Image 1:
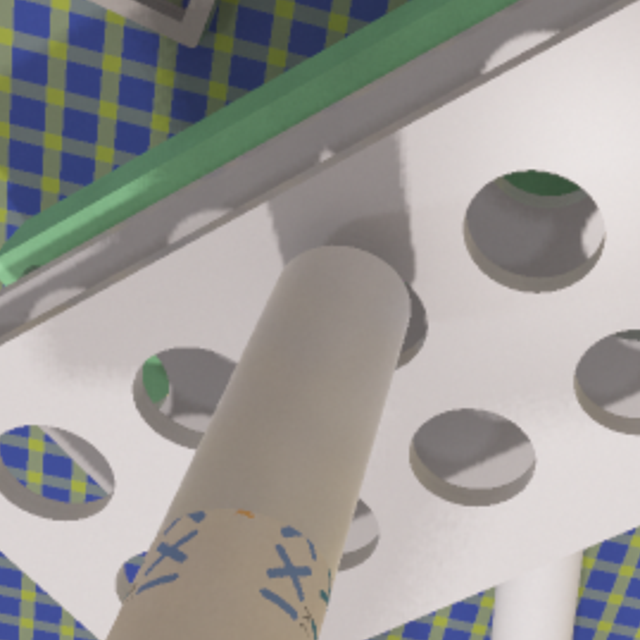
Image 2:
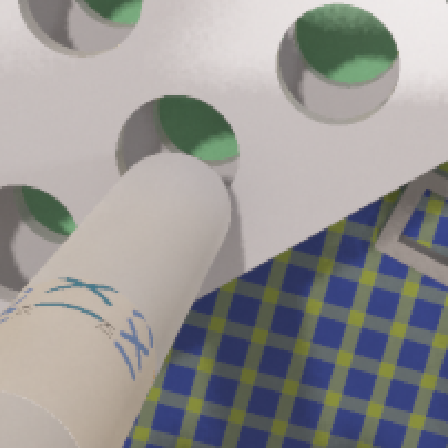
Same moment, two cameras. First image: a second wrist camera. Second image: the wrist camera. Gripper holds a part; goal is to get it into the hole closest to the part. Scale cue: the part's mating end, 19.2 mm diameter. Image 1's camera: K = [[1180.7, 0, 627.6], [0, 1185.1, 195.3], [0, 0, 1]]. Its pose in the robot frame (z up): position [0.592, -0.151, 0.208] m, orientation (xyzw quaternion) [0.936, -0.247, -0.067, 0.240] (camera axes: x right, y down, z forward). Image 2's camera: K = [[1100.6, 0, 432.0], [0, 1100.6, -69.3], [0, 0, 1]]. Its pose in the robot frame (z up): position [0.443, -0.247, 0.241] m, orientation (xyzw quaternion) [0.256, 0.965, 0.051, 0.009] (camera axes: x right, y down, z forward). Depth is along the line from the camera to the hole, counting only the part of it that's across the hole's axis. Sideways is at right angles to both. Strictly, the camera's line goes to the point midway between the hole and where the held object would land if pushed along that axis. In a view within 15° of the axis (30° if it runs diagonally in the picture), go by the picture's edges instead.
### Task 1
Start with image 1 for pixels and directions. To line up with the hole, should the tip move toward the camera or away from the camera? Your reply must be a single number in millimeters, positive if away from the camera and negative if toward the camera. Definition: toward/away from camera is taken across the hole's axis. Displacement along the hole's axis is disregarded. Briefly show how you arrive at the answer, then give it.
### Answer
Image 1: tip at (344, 298), hole at (359, 320)
Image 2: tip at (173, 208), hole at (177, 155)
Let g be the gap along the axis, d the offset away from image 1's camera, and s the offset to the right in image 1
s ≈ -3.1 mm
In image 1 it looks -2.3 mm out along the axis: 0.6 g + 0.8 d + 0.01 s = -2.3
In image 2 it looks 7.2 mm out along the axis: 0.36 g - 0.91 d + 0.22 s = 7.2
Solving: g = 5.1 mm, d = -6.6 mm
=> 6.6
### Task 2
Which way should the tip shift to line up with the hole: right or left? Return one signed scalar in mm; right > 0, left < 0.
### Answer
3.1
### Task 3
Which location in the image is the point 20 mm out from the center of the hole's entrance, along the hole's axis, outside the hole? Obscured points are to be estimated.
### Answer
(328, 406)
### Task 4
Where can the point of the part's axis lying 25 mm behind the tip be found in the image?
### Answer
(301, 413)
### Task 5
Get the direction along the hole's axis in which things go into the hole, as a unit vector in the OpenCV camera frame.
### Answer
[0.01, -0.48, 0.88]
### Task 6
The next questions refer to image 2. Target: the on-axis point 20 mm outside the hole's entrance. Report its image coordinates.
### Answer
(147, 196)
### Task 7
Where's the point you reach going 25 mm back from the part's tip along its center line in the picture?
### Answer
(132, 269)
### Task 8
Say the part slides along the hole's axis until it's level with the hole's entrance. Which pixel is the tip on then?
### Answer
(179, 197)
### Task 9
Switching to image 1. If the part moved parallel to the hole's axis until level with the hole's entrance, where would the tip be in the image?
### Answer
(352, 279)
